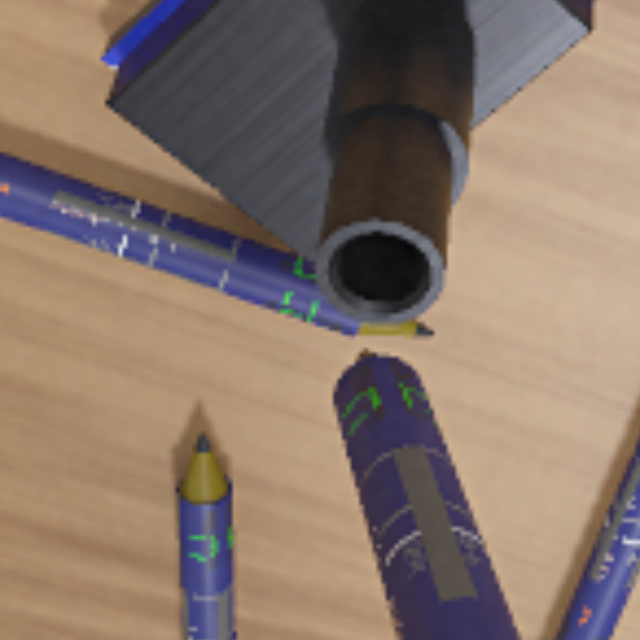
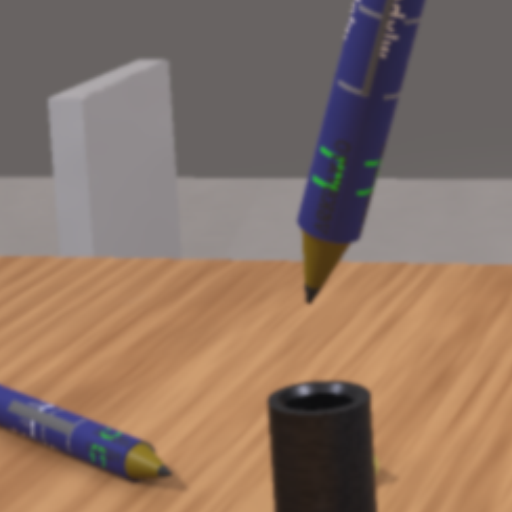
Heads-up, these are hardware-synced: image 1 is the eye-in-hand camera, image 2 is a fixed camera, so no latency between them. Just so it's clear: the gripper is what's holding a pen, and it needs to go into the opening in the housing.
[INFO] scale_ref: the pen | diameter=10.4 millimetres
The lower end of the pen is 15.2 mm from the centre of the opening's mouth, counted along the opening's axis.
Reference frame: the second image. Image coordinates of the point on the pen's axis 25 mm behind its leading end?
(347, 159)
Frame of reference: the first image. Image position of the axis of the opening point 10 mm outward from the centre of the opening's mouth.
(373, 322)
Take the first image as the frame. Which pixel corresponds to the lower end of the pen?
(364, 353)
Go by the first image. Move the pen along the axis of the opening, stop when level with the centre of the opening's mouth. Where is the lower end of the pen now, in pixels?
(374, 277)
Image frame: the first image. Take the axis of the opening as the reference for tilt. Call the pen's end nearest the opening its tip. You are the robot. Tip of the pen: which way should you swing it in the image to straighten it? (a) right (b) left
a
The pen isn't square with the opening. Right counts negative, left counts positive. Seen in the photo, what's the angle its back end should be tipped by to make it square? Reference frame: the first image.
10°
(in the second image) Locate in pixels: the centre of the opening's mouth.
(318, 397)
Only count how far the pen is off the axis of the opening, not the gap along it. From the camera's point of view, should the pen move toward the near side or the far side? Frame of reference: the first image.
Toward the near side.
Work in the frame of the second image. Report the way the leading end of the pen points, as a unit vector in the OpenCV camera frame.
[-0.24, 0.93, 0.27]
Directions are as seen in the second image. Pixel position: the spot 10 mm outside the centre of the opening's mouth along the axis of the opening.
(315, 335)
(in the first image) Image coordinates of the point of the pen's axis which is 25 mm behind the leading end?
(393, 440)
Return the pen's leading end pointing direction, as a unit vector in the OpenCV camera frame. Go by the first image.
[-0.22, -0.35, 0.91]
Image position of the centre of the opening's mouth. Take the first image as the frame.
(380, 273)
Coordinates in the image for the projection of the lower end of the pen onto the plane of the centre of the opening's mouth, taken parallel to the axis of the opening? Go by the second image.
(314, 395)
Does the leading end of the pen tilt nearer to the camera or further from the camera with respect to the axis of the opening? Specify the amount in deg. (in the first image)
Further, 18°
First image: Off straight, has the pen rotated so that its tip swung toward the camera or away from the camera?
Away from the camera
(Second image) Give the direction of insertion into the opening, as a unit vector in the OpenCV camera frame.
[0.06, 0.99, 0.11]
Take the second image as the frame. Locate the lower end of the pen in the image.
(308, 302)
